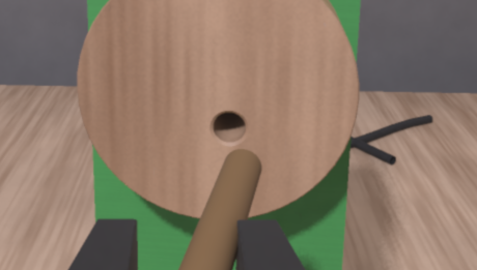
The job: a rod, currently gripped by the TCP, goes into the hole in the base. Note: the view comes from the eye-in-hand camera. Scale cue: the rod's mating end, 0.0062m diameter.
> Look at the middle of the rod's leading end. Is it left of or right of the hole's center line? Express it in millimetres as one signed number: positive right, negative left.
3.3

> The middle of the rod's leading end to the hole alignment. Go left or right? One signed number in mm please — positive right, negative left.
-3.3

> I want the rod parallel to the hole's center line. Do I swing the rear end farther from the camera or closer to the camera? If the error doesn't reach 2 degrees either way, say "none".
none

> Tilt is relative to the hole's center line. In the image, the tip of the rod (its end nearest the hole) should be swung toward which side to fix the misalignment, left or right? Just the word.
left

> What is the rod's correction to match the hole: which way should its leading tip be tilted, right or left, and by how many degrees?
Left, 7 degrees

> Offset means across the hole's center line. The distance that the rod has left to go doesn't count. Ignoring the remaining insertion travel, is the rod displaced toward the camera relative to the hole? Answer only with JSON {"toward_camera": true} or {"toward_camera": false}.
{"toward_camera": true}

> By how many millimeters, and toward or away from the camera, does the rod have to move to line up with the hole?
10.2 mm away from the camera.
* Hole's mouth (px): [229, 128]
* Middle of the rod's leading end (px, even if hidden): [243, 164]
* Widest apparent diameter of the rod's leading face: 29 px
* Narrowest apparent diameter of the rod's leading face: 26 px
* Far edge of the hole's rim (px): [228, 143]
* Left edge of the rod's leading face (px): [229, 162]
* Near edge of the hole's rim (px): [230, 113]
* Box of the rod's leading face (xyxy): [229, 151, 257, 177]
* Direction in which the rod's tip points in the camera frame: [0.24, -0.24, 0.94]
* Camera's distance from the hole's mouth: 15.3 cm
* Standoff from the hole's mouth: 37.5 mm
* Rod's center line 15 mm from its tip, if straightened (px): [241, 211]
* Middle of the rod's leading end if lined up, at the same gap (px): [219, 217]
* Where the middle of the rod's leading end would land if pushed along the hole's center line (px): [247, 86]
